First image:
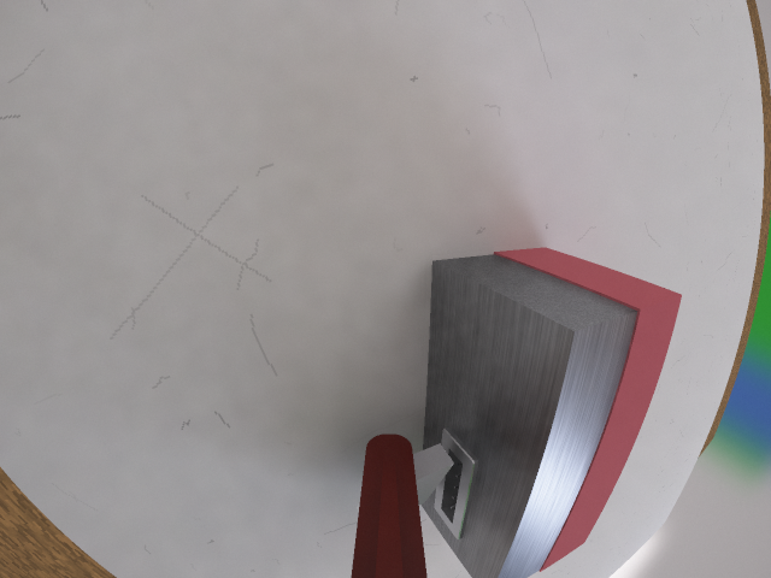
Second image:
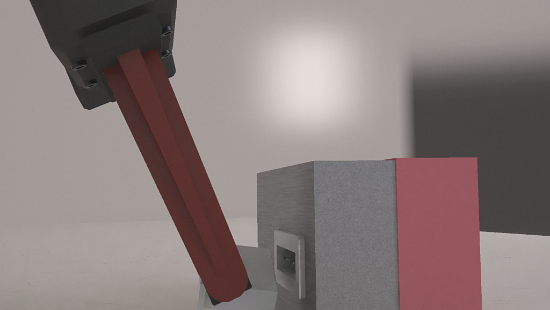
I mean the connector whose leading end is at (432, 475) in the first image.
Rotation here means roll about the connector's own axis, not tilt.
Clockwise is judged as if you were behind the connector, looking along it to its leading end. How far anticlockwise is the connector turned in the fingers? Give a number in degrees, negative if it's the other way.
-20
